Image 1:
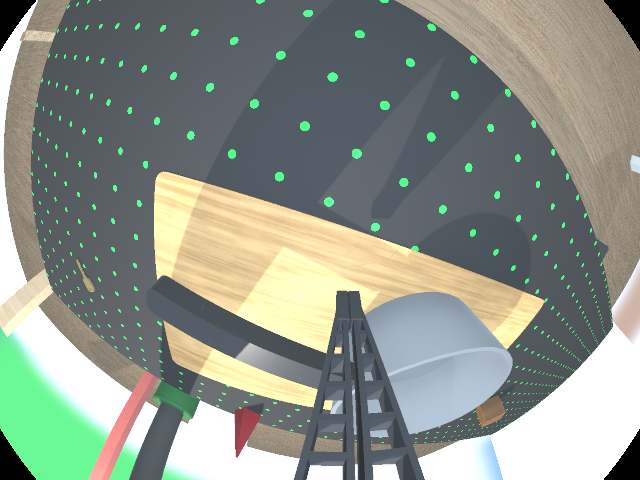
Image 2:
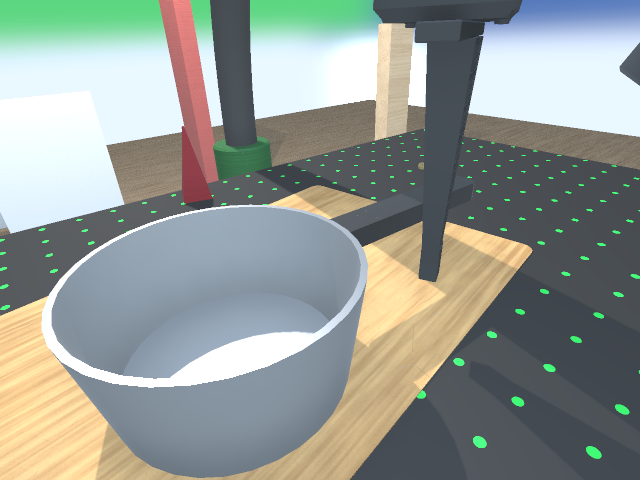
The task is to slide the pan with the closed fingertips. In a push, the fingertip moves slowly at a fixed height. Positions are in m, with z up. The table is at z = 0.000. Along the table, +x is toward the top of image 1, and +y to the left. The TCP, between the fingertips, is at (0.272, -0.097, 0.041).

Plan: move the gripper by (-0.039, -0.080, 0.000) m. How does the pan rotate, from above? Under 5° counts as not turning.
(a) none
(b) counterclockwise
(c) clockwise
c

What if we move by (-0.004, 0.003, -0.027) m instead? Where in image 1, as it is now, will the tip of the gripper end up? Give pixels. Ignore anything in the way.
(340, 276)

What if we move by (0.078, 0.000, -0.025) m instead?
(350, 142)

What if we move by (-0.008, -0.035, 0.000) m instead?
(406, 307)

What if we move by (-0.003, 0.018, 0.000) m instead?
(314, 301)

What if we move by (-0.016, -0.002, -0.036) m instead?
(345, 283)

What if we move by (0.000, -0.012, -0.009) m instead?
(367, 288)

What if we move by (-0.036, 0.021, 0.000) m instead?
(310, 339)
